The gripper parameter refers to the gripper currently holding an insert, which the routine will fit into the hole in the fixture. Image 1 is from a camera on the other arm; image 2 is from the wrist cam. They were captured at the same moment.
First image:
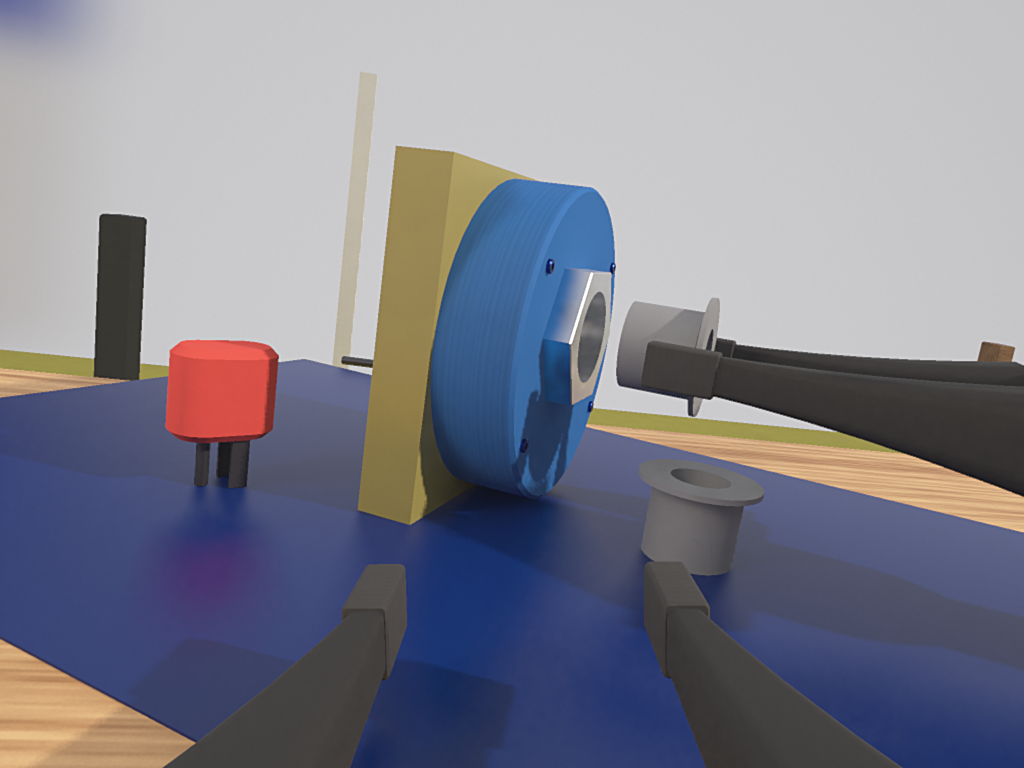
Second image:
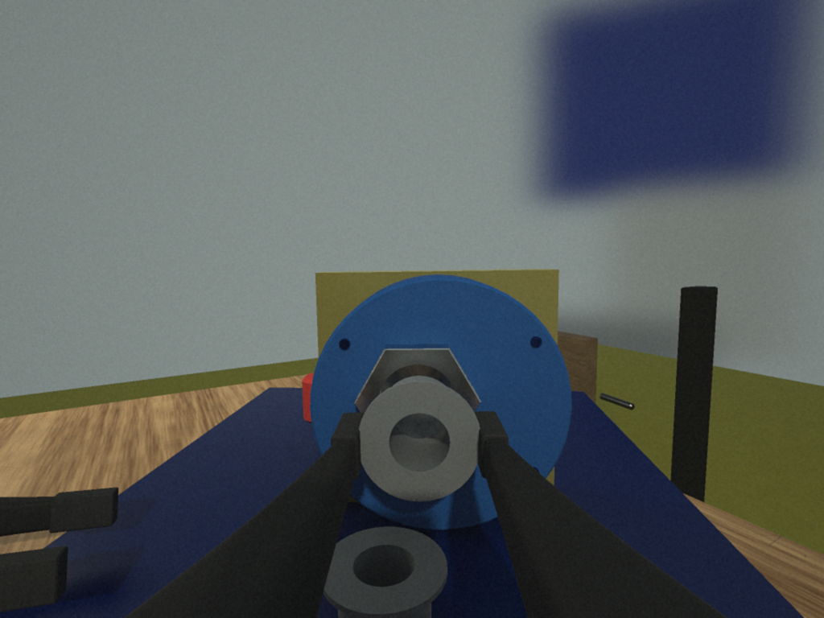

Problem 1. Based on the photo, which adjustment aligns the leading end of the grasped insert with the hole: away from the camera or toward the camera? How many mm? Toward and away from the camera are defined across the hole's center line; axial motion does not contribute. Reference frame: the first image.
0.7 mm toward
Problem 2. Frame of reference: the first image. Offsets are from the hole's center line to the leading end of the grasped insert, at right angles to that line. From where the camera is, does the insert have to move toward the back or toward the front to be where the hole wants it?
front
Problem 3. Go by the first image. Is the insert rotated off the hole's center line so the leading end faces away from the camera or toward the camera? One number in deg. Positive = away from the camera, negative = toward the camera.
0
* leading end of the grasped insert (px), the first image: (628, 343)
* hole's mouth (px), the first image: (592, 337)
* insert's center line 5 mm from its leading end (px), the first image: (641, 346)
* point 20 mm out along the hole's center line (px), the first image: (644, 346)
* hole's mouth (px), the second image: (417, 403)
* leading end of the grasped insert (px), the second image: (419, 413)
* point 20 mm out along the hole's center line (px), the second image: (417, 419)
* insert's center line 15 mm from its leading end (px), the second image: (419, 427)
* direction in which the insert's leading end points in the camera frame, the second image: [0.01, -0.11, 0.99]
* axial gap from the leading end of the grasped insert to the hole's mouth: 13.9 mm
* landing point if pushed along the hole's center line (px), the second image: (419, 403)
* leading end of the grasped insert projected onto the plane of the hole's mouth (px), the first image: (592, 337)
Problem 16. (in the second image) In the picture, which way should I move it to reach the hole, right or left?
left
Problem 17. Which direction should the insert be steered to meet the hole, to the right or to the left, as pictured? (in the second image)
It should be steered to the left.
